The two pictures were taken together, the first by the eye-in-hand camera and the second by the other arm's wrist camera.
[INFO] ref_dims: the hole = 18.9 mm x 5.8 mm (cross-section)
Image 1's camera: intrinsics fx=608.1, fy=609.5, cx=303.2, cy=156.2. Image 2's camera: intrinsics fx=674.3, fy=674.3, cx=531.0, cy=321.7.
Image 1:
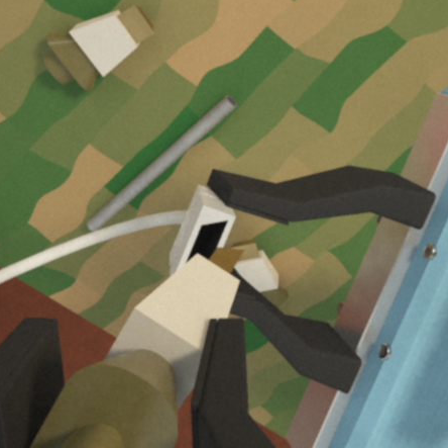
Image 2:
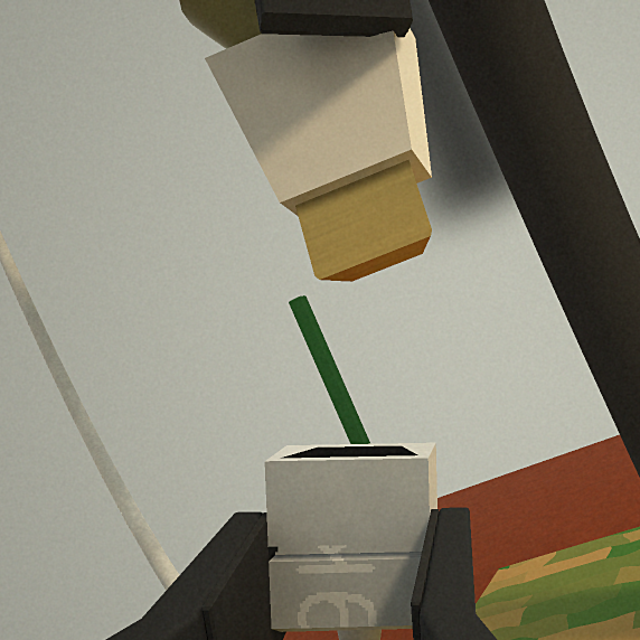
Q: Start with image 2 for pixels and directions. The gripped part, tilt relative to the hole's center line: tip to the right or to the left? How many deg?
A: right, 13°
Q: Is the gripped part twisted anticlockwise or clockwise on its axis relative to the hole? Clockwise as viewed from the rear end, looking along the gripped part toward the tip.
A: clockwise
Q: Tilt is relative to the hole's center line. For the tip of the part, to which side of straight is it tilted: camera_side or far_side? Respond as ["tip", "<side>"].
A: ["tip", "camera_side"]
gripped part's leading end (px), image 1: (216, 272)
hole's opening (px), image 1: (203, 251)
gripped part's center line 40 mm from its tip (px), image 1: (123, 411)
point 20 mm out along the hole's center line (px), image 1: (208, 281)
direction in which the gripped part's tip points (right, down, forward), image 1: [0.20, -0.33, 0.92]
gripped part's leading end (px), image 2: (381, 263)
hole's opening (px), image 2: (354, 451)
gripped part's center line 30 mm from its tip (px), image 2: (326, 84)
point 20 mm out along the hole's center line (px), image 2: (349, 308)
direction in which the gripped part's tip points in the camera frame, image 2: [0.33, 0.91, -0.25]
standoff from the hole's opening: 26 mm
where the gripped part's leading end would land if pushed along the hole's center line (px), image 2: (386, 449)
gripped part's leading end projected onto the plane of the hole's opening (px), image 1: (207, 234)
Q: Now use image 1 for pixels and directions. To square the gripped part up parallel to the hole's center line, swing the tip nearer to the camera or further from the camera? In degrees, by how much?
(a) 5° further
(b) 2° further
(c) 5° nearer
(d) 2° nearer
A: a
